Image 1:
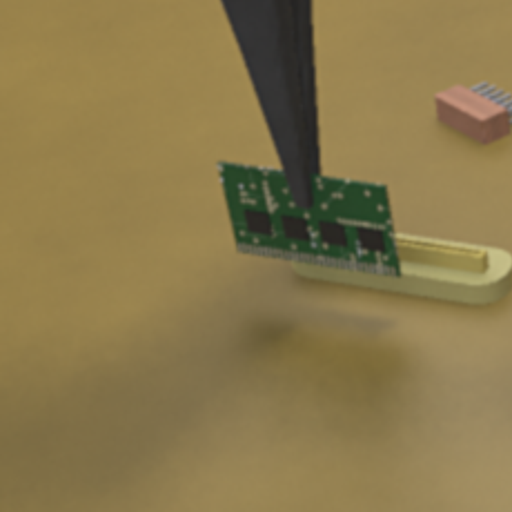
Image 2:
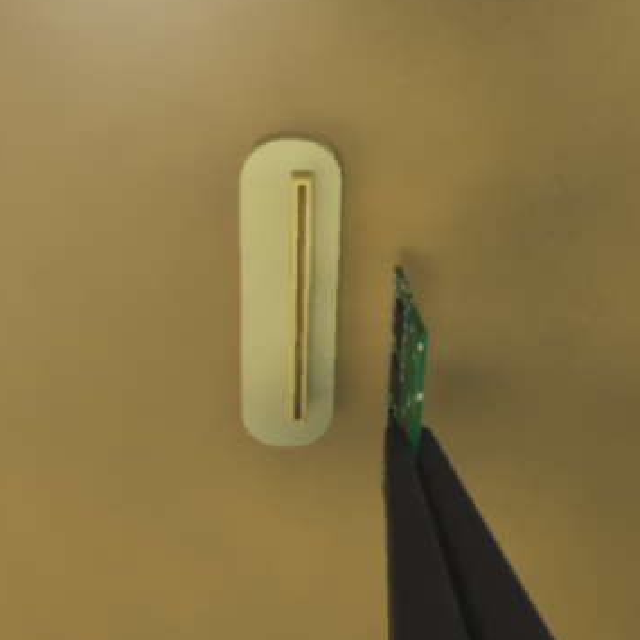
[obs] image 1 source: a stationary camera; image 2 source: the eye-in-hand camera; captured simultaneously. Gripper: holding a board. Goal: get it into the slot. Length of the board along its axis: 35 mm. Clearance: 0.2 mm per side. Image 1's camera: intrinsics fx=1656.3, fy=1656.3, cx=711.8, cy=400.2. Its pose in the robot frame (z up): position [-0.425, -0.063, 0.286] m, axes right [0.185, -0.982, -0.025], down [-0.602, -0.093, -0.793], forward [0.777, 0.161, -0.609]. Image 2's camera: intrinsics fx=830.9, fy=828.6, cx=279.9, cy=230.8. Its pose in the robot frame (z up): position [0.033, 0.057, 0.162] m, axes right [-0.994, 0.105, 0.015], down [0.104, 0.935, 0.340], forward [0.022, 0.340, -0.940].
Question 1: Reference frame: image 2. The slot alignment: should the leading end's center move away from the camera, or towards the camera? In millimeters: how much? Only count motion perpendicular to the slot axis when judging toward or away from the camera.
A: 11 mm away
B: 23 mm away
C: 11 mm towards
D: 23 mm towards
D
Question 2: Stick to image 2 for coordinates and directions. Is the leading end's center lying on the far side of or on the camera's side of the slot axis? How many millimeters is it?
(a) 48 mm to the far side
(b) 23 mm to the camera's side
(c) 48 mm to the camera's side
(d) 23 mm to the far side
d
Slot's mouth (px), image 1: (399, 240)
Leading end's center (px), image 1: (318, 264)
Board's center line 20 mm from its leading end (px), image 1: (308, 213)
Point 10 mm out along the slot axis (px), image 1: (395, 215)
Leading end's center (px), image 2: (390, 381)
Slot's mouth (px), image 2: (299, 308)
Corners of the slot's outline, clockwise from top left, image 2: (297, 187), (306, 187), (301, 417), (293, 417)
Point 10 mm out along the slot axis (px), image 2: (301, 327)
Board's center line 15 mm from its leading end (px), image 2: (399, 415)
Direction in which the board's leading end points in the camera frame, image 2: [-0.01, -0.34, 0.94]
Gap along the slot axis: 1 mm
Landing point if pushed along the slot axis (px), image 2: (389, 379)
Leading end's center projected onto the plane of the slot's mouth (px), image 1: (319, 266)
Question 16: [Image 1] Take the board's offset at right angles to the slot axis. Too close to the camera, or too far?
Too close.
